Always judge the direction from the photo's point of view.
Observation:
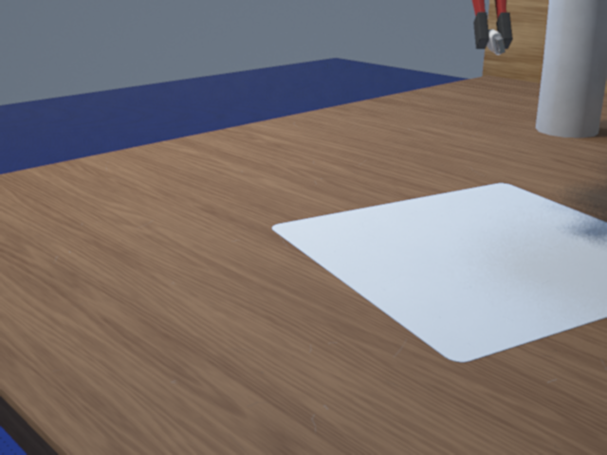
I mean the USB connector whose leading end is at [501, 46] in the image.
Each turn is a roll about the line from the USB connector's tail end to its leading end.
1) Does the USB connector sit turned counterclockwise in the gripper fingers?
Yes

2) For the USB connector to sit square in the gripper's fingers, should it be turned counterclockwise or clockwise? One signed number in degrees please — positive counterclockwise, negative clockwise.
-18
